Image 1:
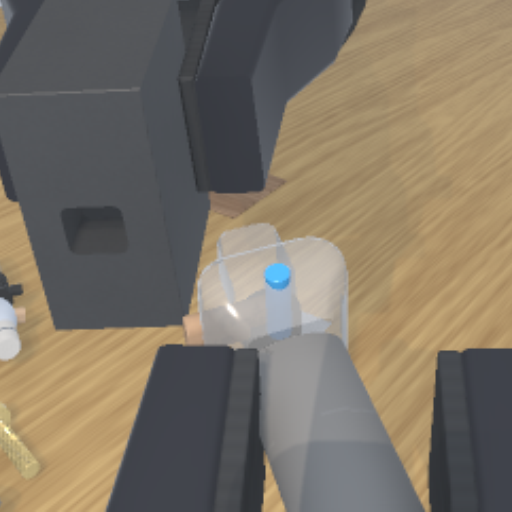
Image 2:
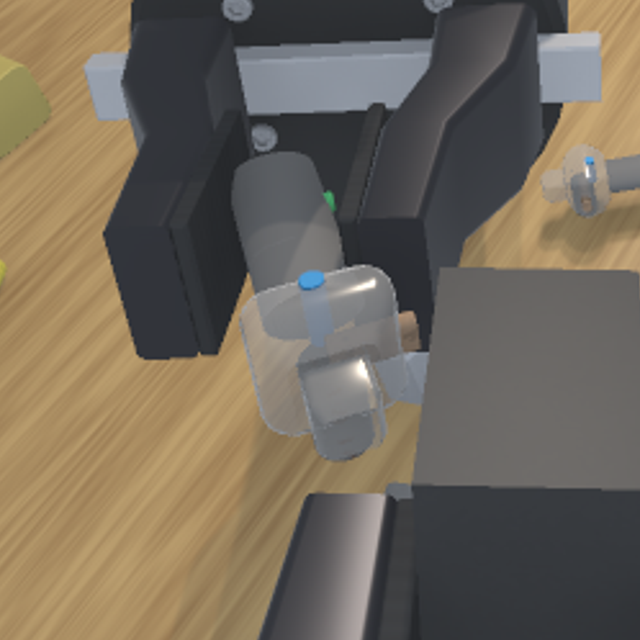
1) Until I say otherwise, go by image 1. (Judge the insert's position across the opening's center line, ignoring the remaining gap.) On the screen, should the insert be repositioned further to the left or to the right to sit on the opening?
It should be repositioned further to the left.
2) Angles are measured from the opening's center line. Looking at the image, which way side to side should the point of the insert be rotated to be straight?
Right
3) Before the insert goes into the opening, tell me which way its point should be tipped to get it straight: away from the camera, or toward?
Toward
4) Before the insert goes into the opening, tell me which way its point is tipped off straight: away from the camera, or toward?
Away
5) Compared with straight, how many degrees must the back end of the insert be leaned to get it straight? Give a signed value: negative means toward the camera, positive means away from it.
+7°
